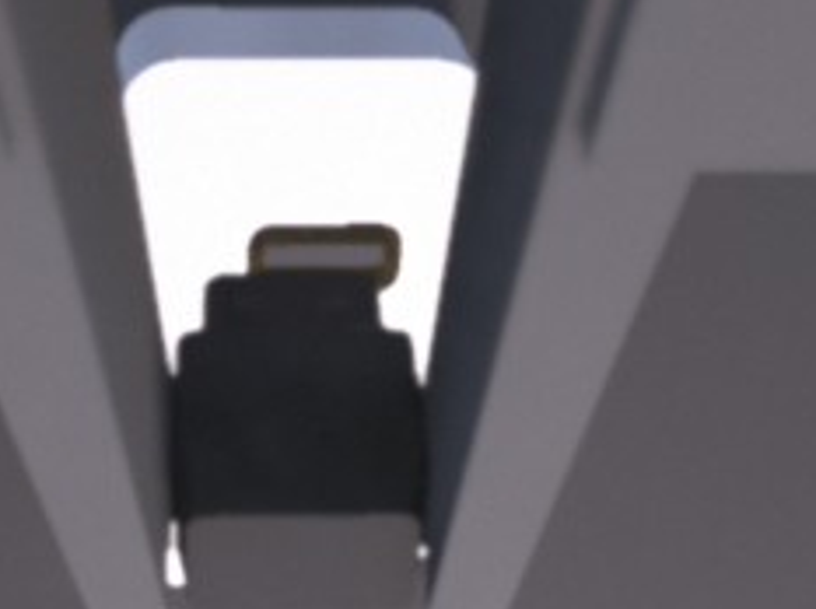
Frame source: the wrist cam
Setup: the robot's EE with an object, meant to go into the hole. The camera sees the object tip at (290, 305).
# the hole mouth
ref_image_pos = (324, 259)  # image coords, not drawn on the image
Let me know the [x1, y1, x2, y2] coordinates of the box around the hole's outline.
[243, 220, 407, 298]
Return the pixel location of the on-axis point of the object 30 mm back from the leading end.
(302, 562)
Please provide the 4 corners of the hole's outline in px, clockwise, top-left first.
(246, 222), (407, 220), (399, 295), (243, 298)
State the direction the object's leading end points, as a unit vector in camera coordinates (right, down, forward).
[-0.03, -0.70, 0.71]
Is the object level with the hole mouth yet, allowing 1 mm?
No
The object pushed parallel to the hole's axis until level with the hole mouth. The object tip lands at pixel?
(263, 182)
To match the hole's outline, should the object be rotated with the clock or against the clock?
with
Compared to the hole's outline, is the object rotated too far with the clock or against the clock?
against
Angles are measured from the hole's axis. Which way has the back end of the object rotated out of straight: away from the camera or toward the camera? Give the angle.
Away from the camera, 5°
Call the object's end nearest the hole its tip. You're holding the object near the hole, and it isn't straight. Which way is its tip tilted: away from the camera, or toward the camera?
toward
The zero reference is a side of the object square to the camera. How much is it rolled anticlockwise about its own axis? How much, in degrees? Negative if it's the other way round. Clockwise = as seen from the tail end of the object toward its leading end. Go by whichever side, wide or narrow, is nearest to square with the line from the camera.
-3
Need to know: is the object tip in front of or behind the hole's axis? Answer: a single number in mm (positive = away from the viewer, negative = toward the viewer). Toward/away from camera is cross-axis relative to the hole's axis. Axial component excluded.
-10
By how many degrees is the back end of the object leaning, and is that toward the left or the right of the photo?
6°, toward the left.
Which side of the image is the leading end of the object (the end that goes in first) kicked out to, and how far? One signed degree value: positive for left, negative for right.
-6°
